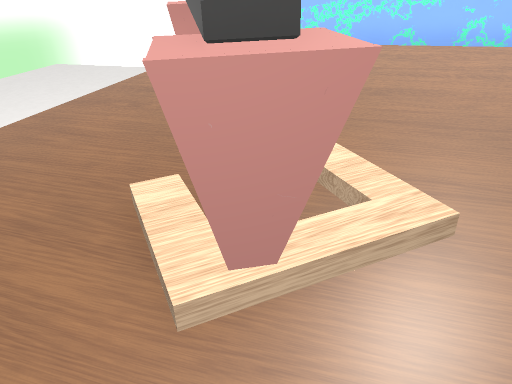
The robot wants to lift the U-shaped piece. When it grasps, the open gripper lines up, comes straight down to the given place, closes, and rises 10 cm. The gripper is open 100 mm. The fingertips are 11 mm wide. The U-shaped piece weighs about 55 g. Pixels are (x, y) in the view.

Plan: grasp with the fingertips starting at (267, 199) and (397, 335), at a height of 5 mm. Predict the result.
It's held firmly, and lifts cleanly.
